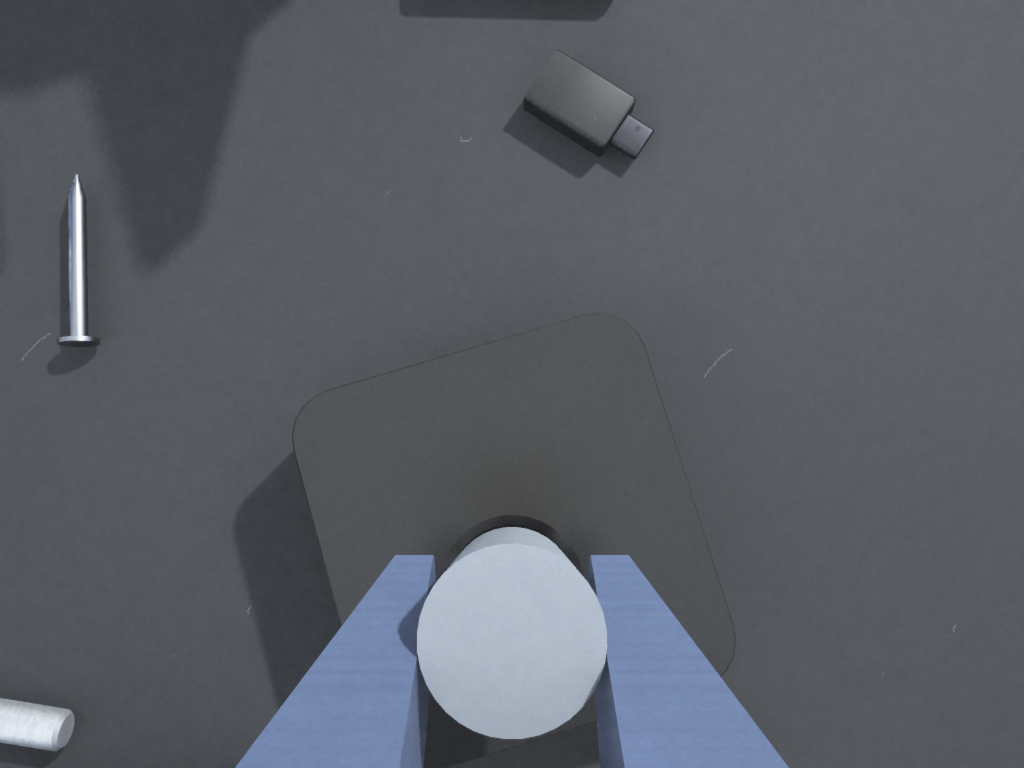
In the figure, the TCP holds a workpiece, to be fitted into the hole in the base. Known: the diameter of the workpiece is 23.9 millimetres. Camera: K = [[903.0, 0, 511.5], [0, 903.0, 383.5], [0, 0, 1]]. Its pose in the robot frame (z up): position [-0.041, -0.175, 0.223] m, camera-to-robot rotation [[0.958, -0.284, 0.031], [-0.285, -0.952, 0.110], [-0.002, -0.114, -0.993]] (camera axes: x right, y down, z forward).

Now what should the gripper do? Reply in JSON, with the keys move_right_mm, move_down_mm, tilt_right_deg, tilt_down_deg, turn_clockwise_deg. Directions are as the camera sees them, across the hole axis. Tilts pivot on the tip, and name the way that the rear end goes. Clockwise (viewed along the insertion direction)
{"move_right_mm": -0.1, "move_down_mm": 0.0, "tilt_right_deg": 0, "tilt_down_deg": 0, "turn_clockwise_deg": 0}

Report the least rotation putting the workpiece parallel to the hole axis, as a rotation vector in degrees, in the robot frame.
[0, 0, 0]

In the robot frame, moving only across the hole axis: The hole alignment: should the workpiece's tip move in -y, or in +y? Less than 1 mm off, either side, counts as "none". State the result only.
none

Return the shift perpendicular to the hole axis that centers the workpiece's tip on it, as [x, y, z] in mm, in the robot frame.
[0.0, 0.1, 0.0]
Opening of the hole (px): (511, 589)
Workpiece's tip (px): (512, 591)
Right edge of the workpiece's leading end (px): (575, 591)
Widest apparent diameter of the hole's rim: 129 px
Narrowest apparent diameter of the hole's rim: 126 px
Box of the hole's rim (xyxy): [448, 525, 574, 653]

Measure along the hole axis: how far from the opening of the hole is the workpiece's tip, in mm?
Can't tell exactly when looking along the axis: about 0 to 15 mm. A side view would settle it.
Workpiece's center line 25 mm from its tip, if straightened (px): (511, 609)
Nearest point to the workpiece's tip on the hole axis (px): (511, 591)
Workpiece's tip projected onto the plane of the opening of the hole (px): (512, 589)
